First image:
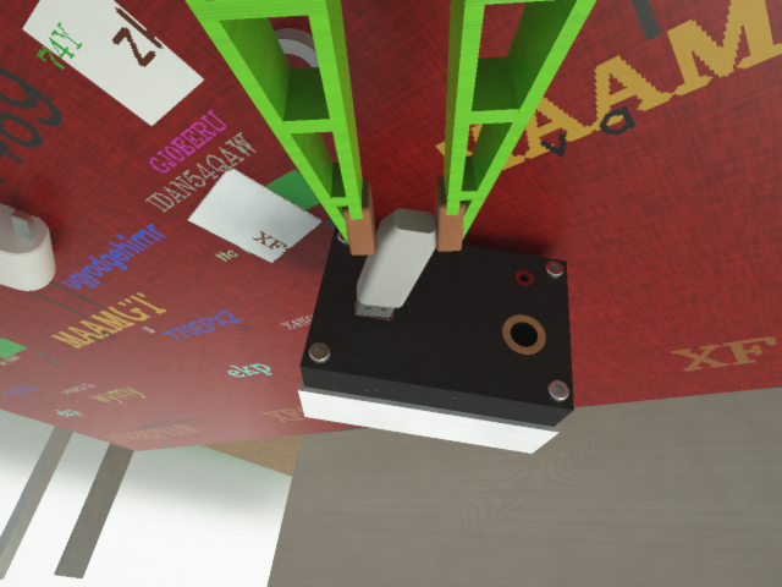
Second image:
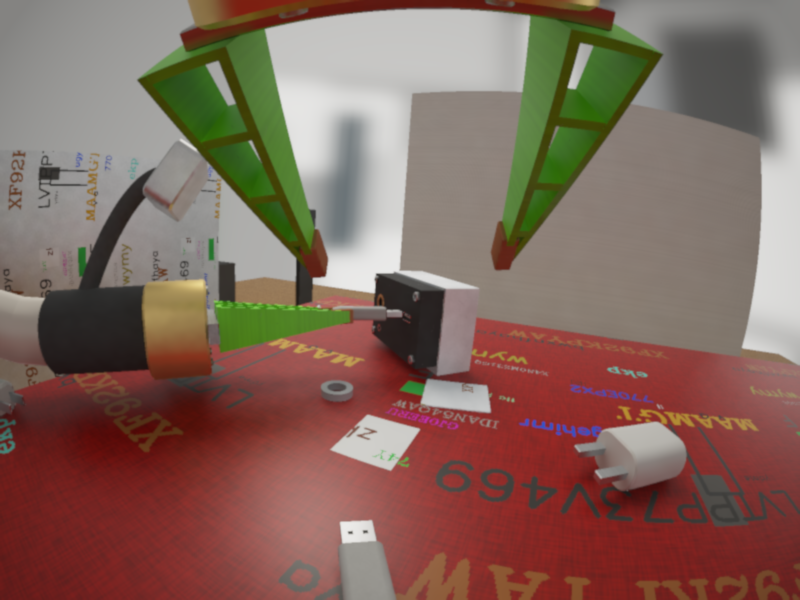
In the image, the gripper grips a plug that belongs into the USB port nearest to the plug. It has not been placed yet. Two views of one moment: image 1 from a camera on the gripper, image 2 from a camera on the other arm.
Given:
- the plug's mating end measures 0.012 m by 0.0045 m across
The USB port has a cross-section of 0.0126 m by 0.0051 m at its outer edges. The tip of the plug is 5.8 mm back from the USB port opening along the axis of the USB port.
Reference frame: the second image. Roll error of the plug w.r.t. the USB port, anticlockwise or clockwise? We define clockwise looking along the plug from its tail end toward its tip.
Anticlockwise
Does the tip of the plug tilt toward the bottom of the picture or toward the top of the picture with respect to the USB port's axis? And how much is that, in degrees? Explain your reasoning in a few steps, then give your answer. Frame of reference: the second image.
Tip at (400, 313)
30 mm back along its center line: (361, 313)
If it were straight, that would be at (362, 315)
The difference has a component of 2.0 px toward the top of the picture
At about 1.36 px/mm, that's 2.0 / 1.36 = 1.5 mm
Its tail end leans asin(1.5 / 30) = 3° that way, so its tip points toward the bottom of the picture
Answer: Down, 3°
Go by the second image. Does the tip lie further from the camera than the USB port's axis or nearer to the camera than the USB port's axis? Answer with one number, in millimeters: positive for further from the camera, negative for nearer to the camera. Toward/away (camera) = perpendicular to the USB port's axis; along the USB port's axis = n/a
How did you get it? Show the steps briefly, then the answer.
The second image: tip at (400, 313), USB port at (406, 317)
The first image: tip at (372, 310), USB port at (374, 310)
Let g be the gap along the axis, d the offset away from the second image's camera, and s the offset downward in the second image
s ≈ -3.1 mm
In the second image it looks 4.7 mm out along the axis: 0.9 g + 0.44 d = 4.7
In the first image it looks -0.7 mm across the axis (right is positive): 0.98 d - 0.19 s = -0.7
Solving: g = 5.9 mm, d = -1.3 mm
Answer: -1.3
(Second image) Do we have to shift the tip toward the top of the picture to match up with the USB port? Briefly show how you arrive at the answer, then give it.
Tip at (400, 313), USB port at (406, 317)
Gap along the axis ≈ 5.8 mm
Pushed straight in, it lands at (406, 313)
Its miss has a component of 4.0 px toward the top of the picture
Scale that way ≈ 1.3 px/mm
Offset = 4.0 / 1.3 = 3.1 mm
Answer: No
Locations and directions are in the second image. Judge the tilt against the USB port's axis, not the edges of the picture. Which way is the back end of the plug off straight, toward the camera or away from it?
Away from the camera, by 10°.
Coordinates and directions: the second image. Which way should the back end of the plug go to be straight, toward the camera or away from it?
Toward the camera, by 10°.
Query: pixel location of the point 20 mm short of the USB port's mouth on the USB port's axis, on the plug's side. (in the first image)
(377, 280)
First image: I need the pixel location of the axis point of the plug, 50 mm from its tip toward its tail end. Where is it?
(413, 223)
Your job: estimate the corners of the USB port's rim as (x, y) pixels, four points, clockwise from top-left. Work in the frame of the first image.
(357, 301), (393, 307), (391, 319), (355, 314)
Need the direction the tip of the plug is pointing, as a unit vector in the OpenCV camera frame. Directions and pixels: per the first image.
[-0.24, 0.47, 0.85]
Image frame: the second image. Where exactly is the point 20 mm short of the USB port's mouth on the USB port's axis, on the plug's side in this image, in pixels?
(382, 318)
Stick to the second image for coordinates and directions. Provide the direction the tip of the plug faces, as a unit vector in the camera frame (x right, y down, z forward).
[0.96, 0.02, 0.27]
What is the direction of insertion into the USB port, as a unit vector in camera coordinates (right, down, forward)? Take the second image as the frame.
[0.90, -0.02, 0.43]
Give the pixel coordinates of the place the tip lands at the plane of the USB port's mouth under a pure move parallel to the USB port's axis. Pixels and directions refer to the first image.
(371, 318)
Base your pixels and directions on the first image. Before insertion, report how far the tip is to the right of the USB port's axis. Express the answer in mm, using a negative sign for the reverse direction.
-0.7
